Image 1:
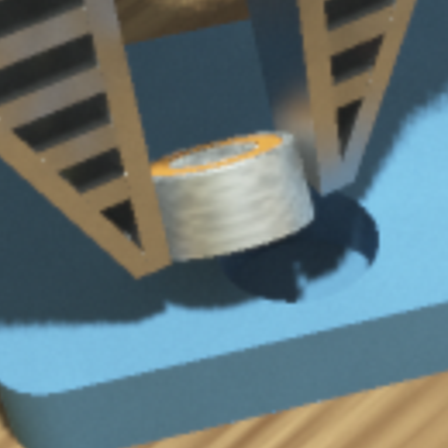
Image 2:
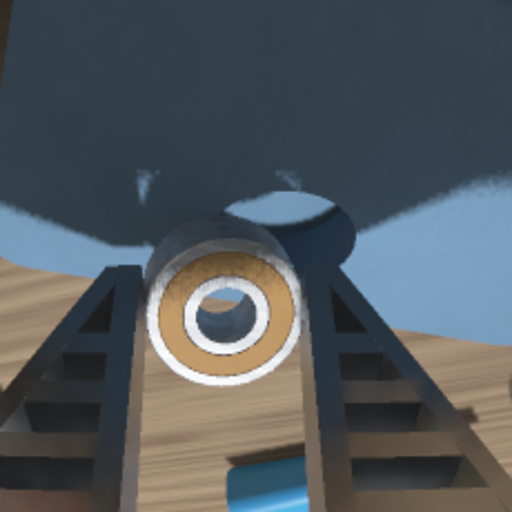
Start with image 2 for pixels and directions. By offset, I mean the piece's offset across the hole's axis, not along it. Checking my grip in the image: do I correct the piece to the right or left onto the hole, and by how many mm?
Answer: Right, 9.3 mm
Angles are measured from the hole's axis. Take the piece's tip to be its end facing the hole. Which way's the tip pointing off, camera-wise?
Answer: Away from the camera.
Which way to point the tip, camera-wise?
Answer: Toward the camera.
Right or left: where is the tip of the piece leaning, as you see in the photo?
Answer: left
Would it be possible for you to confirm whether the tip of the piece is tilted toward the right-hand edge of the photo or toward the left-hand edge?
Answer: It is tilted toward the left-hand edge.
